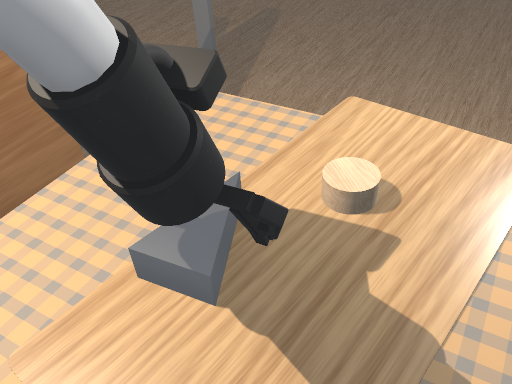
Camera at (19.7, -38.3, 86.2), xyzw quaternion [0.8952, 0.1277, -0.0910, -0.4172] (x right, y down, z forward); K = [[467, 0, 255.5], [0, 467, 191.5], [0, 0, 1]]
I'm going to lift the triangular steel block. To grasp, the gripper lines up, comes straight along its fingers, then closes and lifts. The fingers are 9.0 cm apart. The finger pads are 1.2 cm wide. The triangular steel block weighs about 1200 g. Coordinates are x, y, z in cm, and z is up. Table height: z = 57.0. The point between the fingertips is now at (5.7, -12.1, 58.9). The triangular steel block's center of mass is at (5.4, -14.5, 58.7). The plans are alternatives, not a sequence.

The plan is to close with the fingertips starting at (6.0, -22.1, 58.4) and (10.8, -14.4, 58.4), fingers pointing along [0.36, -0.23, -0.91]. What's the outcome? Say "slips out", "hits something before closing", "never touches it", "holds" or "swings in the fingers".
slips out

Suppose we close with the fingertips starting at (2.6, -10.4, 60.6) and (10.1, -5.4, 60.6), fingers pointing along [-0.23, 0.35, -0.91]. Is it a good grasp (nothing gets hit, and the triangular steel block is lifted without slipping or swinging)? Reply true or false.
false
